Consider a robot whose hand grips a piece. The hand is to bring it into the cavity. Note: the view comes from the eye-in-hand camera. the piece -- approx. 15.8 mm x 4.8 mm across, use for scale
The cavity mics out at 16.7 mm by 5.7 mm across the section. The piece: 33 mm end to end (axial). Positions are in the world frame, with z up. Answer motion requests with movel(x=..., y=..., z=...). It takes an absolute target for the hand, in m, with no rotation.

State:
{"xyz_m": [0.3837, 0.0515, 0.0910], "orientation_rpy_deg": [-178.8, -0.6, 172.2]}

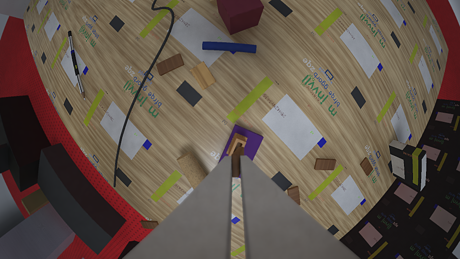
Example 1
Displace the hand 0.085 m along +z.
movel(x=0.3837, y=0.0515, z=0.1760)
